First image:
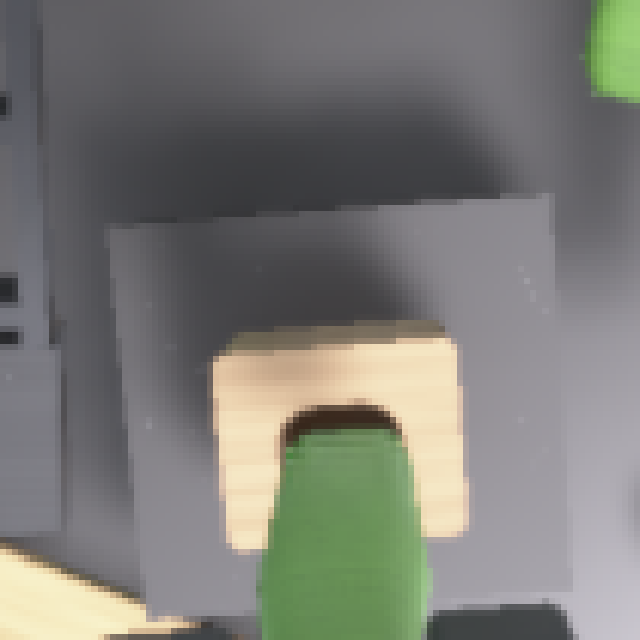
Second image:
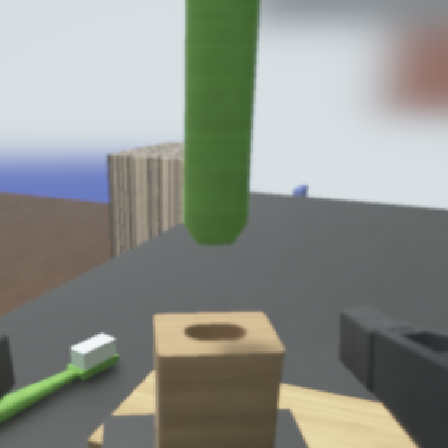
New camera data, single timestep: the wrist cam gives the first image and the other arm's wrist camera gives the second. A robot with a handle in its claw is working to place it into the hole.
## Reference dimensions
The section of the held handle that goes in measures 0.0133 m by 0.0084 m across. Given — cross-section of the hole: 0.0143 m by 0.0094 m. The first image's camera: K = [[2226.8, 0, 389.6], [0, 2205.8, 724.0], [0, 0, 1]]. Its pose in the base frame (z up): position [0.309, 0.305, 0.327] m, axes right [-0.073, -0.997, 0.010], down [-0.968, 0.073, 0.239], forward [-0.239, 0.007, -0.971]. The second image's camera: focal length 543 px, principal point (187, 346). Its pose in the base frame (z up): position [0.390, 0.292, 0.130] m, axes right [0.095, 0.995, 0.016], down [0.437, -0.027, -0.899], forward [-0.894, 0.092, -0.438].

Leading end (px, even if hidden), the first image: (347, 464)
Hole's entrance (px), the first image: (340, 446)
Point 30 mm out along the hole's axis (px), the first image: (337, 481)
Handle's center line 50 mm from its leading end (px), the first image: (344, 563)
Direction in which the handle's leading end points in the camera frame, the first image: [-0.01, -0.27, 0.96]
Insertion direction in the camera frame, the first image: [-0.01, -0.24, 0.97]
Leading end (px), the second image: (214, 242)
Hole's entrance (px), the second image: (215, 331)
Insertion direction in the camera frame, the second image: [-0.02, 0.90, 0.44]
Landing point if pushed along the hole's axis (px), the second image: (211, 332)
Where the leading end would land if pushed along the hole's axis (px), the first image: (349, 441)
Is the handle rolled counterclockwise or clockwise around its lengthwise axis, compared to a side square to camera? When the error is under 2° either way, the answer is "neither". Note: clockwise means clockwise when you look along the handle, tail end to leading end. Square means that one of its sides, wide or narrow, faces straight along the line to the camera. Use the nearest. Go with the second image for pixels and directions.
Counterclockwise
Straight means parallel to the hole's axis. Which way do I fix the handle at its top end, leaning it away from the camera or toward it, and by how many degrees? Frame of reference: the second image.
Toward the camera, 2.0°
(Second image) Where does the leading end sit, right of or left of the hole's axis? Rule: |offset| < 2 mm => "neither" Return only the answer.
neither
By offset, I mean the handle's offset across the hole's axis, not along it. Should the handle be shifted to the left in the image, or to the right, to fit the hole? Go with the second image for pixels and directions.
It should be shifted to the right.
